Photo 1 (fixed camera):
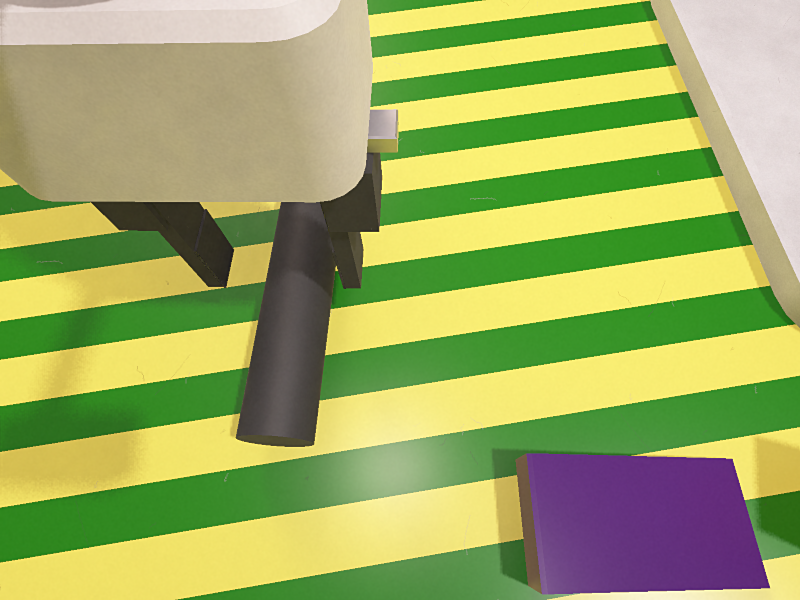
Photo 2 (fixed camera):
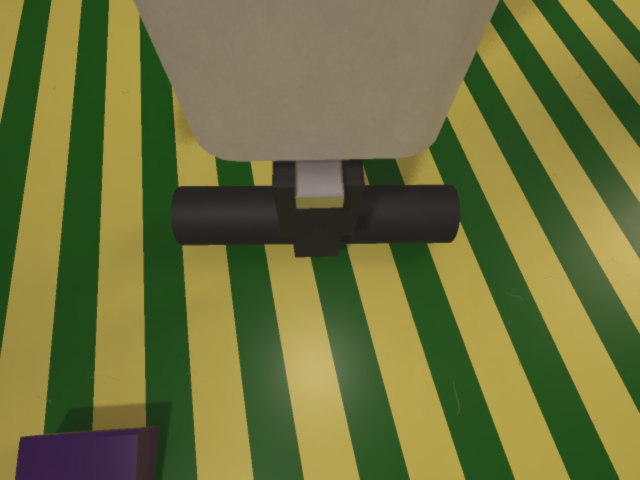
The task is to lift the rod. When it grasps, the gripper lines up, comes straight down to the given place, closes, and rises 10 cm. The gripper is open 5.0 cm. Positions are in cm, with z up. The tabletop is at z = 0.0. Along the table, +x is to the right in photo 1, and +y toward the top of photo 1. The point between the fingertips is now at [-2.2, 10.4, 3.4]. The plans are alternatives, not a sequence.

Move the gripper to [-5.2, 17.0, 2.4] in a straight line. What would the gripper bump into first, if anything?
The rod

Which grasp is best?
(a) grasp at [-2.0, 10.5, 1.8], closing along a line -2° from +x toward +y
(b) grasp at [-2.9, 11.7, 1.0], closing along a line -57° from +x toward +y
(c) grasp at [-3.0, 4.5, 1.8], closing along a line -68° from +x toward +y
(a)

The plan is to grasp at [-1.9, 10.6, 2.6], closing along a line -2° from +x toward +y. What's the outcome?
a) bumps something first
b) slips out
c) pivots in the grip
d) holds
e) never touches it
b

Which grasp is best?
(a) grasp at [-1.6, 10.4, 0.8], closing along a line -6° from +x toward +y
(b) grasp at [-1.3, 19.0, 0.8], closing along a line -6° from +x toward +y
(a)

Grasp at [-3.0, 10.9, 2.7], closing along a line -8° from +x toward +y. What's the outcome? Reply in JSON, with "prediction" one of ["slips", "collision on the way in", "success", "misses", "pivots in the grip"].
{"prediction": "slips"}
